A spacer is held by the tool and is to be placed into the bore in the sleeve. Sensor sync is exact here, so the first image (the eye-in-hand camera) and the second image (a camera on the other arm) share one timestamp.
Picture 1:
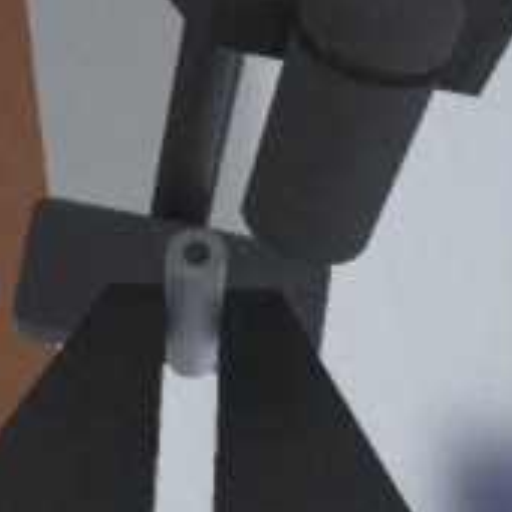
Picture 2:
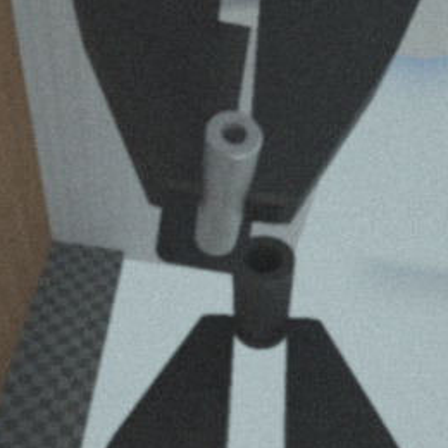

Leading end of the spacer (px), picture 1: (196, 253)
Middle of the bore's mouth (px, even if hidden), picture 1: (305, 220)
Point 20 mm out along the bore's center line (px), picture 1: (255, 361)
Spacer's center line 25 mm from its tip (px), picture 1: (191, 356)
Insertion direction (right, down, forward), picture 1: [0.20, -0.68, -0.71]
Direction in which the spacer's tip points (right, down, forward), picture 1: [0.04, -0.47, -0.88]
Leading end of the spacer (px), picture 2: (215, 237)
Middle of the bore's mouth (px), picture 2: (263, 258)
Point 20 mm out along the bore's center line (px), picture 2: (267, 171)
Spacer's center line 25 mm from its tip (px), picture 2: (234, 133)
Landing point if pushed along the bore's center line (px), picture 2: (219, 288)
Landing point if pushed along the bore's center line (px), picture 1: (222, 155)
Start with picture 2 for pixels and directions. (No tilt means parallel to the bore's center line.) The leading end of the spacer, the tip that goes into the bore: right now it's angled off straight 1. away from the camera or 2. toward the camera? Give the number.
1
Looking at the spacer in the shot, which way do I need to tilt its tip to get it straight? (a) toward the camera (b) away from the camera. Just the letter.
a
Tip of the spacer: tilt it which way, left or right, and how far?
8° to the right
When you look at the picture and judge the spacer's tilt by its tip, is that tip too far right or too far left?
The tip is too far left.
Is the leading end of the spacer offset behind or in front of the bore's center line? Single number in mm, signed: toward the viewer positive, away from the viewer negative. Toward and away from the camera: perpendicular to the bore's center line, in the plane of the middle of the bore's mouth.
7.5
